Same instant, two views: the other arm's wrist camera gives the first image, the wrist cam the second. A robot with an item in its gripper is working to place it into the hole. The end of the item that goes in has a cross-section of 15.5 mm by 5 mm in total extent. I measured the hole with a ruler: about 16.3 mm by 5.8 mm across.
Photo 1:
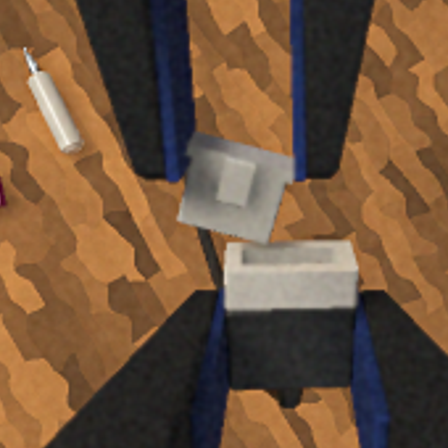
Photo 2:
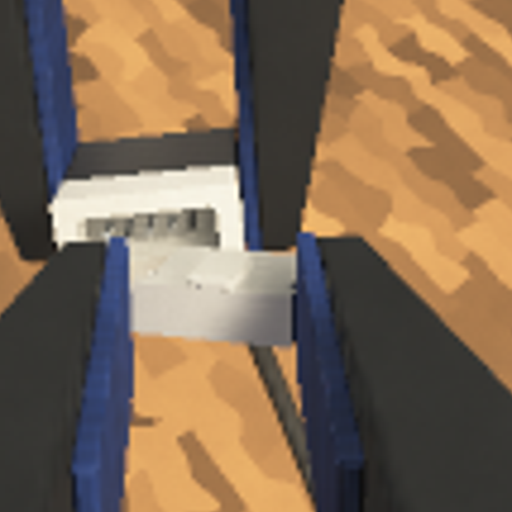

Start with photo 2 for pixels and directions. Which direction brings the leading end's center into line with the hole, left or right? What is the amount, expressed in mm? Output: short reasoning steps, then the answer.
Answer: Leading end at [245, 270], hole at [148, 236]
Gap along the axis ≈ 3.8 mm
Pushed straight in, it lands at [245, 257]
Its miss has a component of 98.7 px right
Scale that way ≈ 8.67 px/mm
Offset = 98.7 / 8.67 = 11.4 mm
So: Left, 11.4 mm

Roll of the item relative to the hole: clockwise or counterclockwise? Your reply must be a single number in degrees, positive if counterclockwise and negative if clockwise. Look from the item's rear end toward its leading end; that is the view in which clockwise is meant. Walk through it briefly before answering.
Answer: Across its leading end, its midline runs from [180, 265] to [313, 276]
Matched to the hole, that would run from [180, 270] to [313, 270]
So it's rolled about 5° clockwise
So: -5

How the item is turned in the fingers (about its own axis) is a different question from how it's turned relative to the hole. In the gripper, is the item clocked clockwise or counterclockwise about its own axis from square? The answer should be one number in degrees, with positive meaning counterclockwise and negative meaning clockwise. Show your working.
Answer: Across its leading end, its midline runs from [180, 265] to [313, 276]
Square in the fingers, that would run from [180, 266] to [313, 275]
So it's rolled about 1° clockwise
So: -1

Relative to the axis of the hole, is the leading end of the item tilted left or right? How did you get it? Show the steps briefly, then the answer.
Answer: Leading end at [245, 270]
10 mm back along its center line: [221, 300]
If it were straight, that would be at [246, 308]
The difference has a component of 25.6 px left
At about 9.57 px/mm, that's 25.6 / 9.57 = 2.7 mm
Its rear end leans asin(2.7 / 10) = 16° that way, so its leading end points right
So: Right
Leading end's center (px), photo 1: [224, 226]
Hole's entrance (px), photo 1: [290, 256]
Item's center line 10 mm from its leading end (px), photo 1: [238, 175]
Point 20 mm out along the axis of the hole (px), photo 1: [290, 140]
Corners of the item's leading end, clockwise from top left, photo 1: [182, 208], [270, 231], [268, 246], [176, 222]
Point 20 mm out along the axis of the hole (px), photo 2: [133, 311]
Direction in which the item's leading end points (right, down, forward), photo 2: [0.29, -0.19, 0.94]
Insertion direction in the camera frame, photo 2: [0.03, -0.27, 0.96]
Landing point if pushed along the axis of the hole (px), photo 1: [225, 246]

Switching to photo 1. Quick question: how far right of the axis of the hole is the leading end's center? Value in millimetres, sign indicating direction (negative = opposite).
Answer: -10.8

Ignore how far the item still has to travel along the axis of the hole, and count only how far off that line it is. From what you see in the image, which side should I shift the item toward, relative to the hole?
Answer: The right

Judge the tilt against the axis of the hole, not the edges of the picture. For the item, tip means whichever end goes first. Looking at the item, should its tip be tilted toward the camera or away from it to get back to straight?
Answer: toward

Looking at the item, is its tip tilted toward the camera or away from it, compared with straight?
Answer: away
